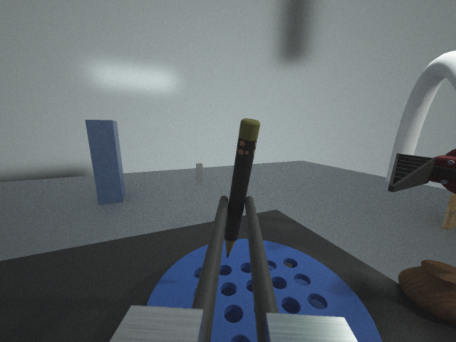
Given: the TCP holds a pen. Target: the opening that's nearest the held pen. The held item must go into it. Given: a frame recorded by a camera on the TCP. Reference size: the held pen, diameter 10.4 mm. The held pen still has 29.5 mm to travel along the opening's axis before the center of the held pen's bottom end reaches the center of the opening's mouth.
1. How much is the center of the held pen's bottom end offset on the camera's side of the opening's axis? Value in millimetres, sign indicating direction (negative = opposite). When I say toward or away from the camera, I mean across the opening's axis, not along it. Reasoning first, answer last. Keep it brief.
Bottom at (227, 257), opening at (228, 288)
Gap along the axis ≈ 29.5 mm
Pushed straight in, it lands at (227, 289)
Its miss has a component of 1.1 px toward the camera
Scale that way ≈ 1.01 px/mm
Offset = 1.1 / 1.01 = 1.1 mm
Answer: 1.1
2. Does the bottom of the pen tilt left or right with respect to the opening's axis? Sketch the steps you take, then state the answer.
Bottom at (227, 257)
50 mm back along its center line: (236, 204)
If it were straight, that would be at (227, 195)
The difference has a component of 8.4 px right
At about 1.48 px/mm, that's 8.4 / 1.48 = 5.7 mm
Its top leans asin(5.7 / 50) = 7° that way, so its bottom points left
Answer: Left
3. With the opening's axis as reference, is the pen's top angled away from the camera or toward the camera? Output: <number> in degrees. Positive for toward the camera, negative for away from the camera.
14
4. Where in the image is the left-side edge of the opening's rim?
(219, 288)
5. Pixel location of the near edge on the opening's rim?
(228, 295)
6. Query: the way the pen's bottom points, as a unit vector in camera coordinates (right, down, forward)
[-0.12, 0.88, 0.45]
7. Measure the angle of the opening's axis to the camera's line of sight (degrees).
46
